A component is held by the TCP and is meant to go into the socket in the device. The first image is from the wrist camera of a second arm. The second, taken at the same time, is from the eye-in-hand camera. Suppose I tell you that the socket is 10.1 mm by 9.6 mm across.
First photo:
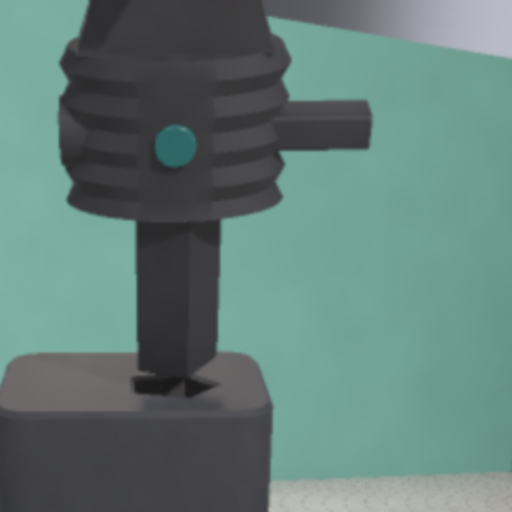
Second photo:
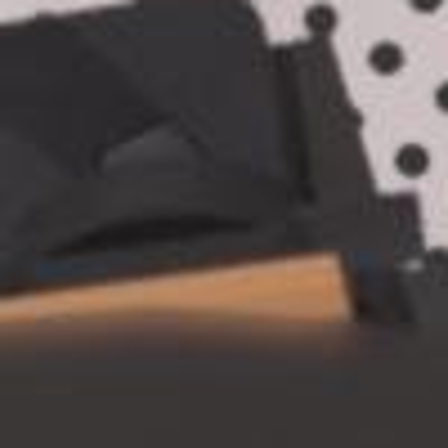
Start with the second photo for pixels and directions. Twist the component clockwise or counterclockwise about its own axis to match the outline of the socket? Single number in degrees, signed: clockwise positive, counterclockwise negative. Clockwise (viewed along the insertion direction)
-1
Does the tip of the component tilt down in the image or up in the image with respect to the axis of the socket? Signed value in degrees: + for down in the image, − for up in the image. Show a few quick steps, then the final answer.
Tip at (157, 178)
30 mm back along its center line: (158, 275)
If it were straight, that would be at (143, 158)
The difference has a component of 115.8 px down in the image
At about 14.11 px/mm, that's 115.8 / 14.11 = 8.2 mm
Its back end leans asin(8.2 / 30) = 16° that way, so its tip points up in the image
Final answer: -16
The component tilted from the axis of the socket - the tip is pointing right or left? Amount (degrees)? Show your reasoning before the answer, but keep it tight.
Tip at (157, 178)
30 mm back along its center line: (158, 275)
If it were straight, that would be at (143, 158)
The difference has a component of 14.2 px right
At about 14.1 px/mm, that's 14.2 / 14.1 = 1.0 mm
Its back end leans asin(1.0 / 30) = 2° that way, so its tip points left
Final answer: Left, 2 degrees
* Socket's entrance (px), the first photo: (171, 384)
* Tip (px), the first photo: (173, 358)
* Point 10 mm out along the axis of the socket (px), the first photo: (172, 296)
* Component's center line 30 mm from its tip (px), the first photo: (174, 90)
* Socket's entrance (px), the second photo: (157, 183)
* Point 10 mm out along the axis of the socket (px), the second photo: (153, 177)
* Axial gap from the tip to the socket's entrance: 3.0 mm
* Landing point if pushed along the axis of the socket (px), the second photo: (158, 180)
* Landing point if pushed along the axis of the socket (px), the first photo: (173, 383)
